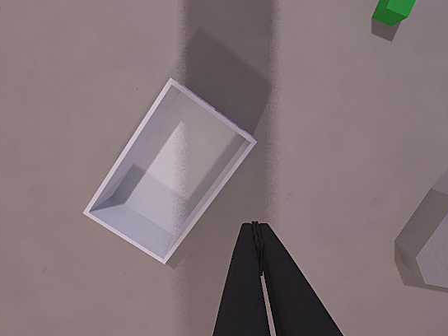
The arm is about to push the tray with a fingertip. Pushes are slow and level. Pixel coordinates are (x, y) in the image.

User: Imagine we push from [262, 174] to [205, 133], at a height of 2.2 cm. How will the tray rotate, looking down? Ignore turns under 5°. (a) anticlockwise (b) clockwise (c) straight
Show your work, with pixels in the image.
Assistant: In the image, it goes mostly left.
The center of mass is at [175, 170].
The push's line passes above the center of mass.
Pushing left, above the center of mass, turns it counterclockwise.
Answer: a
